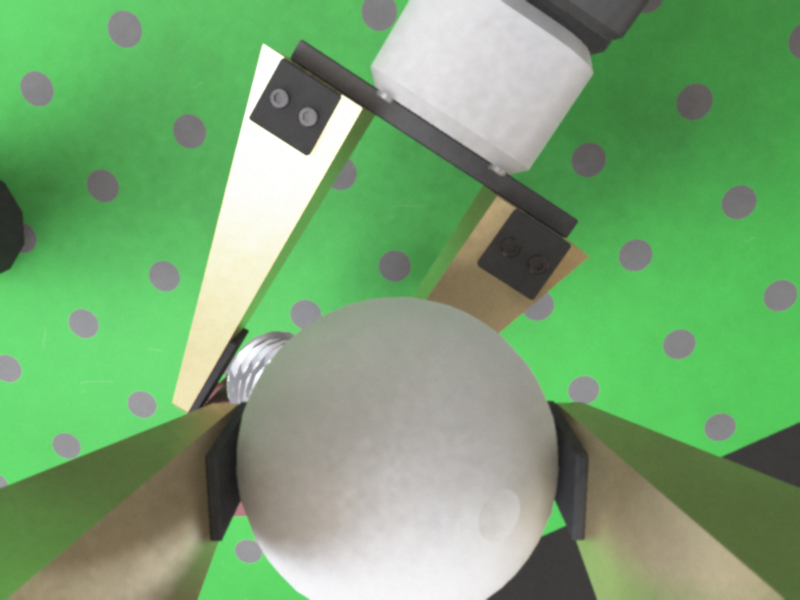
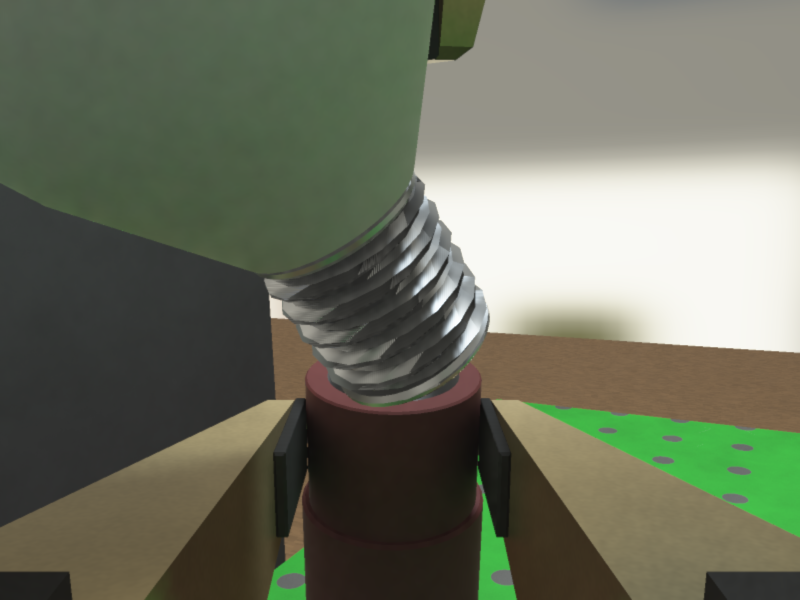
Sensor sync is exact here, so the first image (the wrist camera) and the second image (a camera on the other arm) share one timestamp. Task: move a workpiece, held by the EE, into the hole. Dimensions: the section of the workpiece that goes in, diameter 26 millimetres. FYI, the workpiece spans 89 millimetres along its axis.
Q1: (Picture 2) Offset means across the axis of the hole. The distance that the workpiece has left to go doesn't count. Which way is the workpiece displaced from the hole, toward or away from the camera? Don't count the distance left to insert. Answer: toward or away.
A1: toward
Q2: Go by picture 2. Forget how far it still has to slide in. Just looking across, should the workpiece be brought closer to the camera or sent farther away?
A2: farther away
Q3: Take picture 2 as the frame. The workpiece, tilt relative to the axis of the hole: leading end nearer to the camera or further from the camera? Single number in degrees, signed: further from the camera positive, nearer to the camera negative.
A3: 18
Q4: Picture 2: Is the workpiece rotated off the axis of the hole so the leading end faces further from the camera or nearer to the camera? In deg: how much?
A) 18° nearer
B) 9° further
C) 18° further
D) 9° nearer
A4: C
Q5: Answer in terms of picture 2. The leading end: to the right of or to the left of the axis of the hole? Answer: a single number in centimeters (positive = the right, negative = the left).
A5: 0.4
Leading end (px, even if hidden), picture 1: (272, 378)
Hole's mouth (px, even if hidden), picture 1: (236, 459)
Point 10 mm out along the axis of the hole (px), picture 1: (228, 473)
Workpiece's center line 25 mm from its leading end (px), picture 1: (315, 404)
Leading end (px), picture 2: (414, 345)
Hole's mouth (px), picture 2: (393, 373)
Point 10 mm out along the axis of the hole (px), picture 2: (393, 326)
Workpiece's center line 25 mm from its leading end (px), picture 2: (329, 214)
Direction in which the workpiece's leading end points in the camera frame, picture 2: [0.46, 0.72, 0.51]
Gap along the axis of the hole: 1.8 cm
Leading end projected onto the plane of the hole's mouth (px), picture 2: (412, 454)
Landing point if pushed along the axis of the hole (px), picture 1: (284, 362)
